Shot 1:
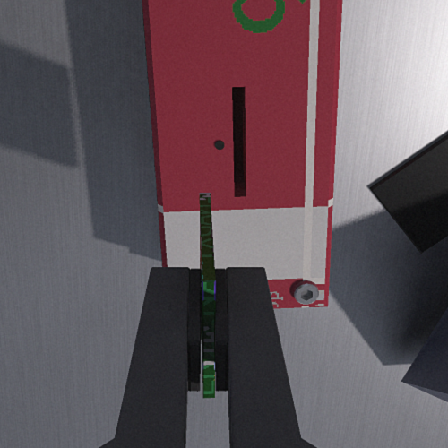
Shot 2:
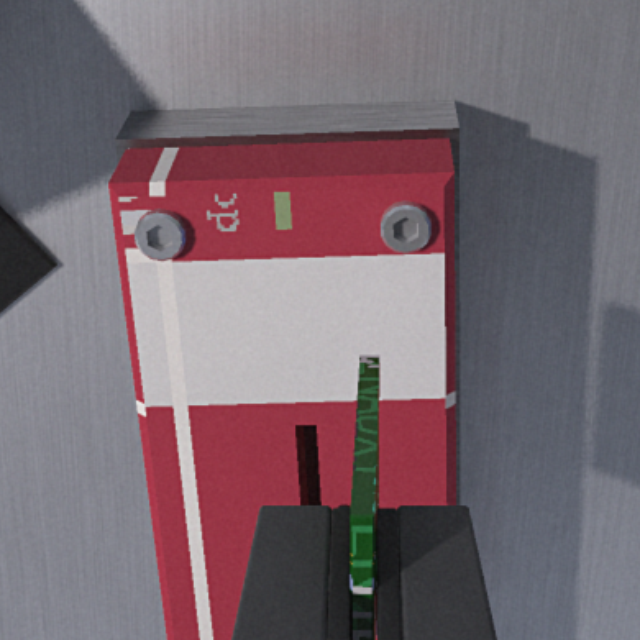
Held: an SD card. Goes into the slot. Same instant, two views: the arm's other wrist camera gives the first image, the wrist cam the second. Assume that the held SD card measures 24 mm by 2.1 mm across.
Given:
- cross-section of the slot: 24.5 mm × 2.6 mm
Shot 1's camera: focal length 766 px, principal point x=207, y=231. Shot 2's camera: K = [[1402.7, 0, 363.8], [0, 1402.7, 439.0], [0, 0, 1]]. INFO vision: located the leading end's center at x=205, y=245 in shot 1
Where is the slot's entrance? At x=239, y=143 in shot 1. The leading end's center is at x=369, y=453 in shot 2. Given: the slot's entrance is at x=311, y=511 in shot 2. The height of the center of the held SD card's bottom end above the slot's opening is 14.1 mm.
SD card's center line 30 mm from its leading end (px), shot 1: x=208, y=335
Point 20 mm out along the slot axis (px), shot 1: x=244, y=185
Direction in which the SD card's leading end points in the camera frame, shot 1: [-0.02, -0.48, 0.88]
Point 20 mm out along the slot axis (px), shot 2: x=303, y=606
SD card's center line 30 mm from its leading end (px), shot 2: x=362, y=616
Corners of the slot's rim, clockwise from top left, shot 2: x=294, y=425, x=316, y=424, x=326, y=593, x=306, y=593
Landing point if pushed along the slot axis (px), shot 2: x=370, y=395
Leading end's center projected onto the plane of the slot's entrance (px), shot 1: x=204, y=213
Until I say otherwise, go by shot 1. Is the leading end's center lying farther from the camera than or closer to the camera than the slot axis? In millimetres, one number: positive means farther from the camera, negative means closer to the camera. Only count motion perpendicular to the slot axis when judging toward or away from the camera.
15.8
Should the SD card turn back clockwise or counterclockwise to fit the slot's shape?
counterclockwise
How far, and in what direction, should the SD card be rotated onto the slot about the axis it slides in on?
2.1 degrees counterclockwise
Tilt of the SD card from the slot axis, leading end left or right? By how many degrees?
Left, 0.8°
